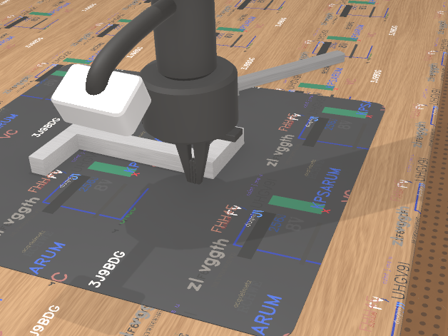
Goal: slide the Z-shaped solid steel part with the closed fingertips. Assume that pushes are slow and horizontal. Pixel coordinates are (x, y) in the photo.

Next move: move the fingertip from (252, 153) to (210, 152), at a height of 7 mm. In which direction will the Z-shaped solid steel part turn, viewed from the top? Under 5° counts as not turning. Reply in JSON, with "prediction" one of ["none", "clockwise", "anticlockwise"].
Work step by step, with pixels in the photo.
In the photo, it goes mostly left.
The center of mass is at (139, 149).
The push's line passes through the center of mass.
Pushing left, through the center of mass, slides it with almost no turn.
Answer: {"prediction": "none"}
